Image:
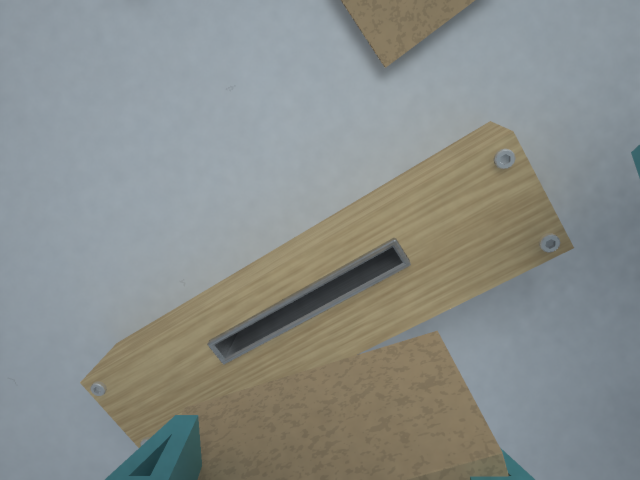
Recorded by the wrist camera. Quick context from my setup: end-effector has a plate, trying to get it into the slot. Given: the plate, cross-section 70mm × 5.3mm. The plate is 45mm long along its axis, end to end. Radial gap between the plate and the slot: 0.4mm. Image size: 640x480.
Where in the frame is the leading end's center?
(311, 377)
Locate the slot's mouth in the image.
(303, 307)
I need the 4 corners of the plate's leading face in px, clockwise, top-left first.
(184, 406), (437, 330), (442, 347), (192, 423)
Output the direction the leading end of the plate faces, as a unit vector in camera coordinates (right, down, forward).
[0.00, -0.26, 0.96]
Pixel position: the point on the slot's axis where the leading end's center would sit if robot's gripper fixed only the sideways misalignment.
(286, 365)
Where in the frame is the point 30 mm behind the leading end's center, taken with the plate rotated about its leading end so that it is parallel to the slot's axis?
(293, 468)
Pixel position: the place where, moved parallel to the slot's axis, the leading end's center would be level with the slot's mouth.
(323, 317)
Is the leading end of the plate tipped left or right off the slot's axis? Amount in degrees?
left, 4.8 deg
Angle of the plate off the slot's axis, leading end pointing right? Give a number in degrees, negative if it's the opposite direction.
-4.8
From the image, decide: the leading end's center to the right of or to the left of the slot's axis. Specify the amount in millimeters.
right, 7.2 mm
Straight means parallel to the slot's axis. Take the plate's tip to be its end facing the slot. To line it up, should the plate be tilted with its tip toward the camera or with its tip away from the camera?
Tilt it 5.8° with its tip toward the camera.
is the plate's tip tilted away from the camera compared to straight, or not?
yes
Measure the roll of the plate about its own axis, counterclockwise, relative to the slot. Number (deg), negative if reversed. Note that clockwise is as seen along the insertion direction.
-14.1
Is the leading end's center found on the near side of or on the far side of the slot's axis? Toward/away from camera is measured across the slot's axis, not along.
far side
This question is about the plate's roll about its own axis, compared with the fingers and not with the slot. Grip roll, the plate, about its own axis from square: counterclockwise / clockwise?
counterclockwise
